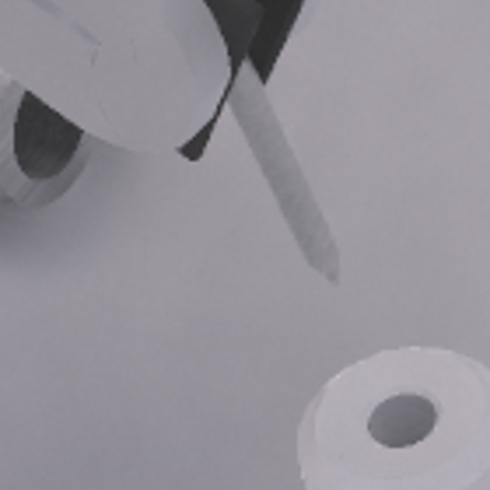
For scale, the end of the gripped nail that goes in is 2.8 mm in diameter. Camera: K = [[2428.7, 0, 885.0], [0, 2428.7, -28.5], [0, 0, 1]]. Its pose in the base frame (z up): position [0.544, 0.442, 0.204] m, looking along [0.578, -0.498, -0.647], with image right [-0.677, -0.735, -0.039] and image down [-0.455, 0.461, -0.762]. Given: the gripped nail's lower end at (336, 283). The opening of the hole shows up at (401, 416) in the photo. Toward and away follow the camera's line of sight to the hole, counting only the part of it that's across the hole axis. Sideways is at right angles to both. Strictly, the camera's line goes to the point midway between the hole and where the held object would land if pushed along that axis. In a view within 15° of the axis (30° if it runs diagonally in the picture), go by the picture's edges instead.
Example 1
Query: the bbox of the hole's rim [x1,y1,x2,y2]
[366, 390, 435, 443]
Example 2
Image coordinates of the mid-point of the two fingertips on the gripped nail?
(258, 61)
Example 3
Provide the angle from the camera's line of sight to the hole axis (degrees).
41.3°
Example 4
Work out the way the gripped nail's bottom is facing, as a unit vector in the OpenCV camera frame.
[0.10, 0.66, 0.75]
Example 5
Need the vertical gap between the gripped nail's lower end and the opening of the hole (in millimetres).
15.5 mm
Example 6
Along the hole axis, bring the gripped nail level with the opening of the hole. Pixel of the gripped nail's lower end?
(371, 409)
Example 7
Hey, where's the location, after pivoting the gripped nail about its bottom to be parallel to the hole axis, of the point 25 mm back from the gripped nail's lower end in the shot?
(273, 50)
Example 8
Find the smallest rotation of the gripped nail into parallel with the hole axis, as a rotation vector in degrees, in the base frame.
[8, 3, 0]
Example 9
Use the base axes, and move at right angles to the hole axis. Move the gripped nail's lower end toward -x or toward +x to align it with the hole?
-x
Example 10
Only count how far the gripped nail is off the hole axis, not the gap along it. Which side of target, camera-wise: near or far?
Far.
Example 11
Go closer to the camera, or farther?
Closer.
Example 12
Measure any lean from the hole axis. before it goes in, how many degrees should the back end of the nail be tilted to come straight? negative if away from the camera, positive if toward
-6.4°
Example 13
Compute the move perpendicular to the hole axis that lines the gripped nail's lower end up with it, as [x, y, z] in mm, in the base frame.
[-2.4, -1.4, 0.0]
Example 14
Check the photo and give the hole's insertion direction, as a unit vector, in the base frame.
[0.00, 0.00, -1.00]
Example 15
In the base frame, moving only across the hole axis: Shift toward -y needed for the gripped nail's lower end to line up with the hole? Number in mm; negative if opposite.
1.4
